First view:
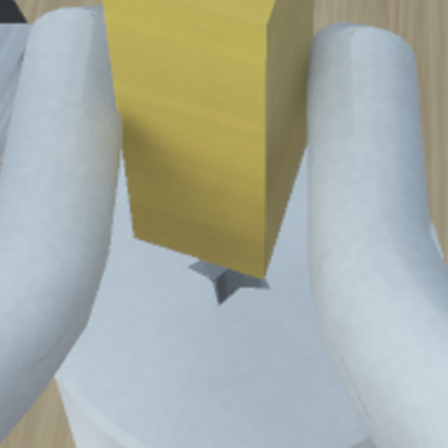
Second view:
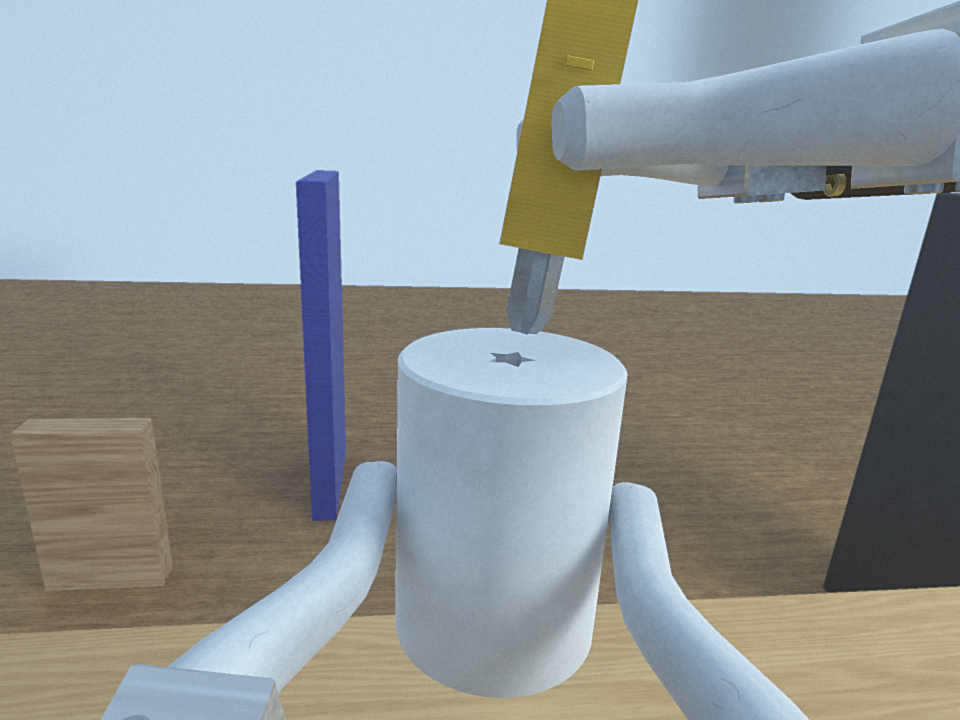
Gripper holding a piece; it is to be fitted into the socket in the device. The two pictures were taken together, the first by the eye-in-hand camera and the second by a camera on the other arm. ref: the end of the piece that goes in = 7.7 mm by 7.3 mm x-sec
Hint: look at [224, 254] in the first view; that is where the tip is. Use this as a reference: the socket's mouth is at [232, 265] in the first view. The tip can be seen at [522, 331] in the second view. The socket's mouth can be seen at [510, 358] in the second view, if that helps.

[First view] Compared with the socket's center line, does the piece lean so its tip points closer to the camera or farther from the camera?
Farther
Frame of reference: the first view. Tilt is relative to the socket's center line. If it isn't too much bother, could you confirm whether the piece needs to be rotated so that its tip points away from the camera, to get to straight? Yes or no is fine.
No
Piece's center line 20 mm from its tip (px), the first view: [221, 149]
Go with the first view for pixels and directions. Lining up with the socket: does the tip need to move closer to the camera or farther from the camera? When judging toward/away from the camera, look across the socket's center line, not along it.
Farther
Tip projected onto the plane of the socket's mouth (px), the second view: [520, 359]
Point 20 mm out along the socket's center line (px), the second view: [519, 234]
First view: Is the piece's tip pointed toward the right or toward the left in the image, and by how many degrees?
Toward the left, 2°
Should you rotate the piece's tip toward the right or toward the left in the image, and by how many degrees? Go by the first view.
Toward the right, 2°
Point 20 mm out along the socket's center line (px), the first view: [215, 134]
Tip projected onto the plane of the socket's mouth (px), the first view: [228, 282]
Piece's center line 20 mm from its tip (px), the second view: [548, 205]
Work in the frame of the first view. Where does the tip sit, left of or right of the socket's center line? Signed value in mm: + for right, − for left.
-0.6
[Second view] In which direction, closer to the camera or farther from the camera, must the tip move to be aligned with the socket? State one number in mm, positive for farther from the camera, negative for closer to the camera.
-0.2
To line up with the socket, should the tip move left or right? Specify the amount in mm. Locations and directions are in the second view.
1.7 mm left
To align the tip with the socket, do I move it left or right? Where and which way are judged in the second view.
Left
